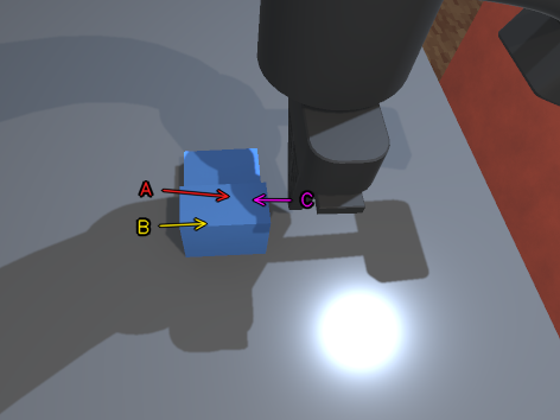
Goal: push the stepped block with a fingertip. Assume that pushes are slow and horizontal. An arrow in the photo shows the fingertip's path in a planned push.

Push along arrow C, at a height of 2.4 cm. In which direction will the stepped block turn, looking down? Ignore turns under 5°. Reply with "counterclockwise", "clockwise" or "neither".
neither

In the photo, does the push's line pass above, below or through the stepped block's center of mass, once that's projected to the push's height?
Through it
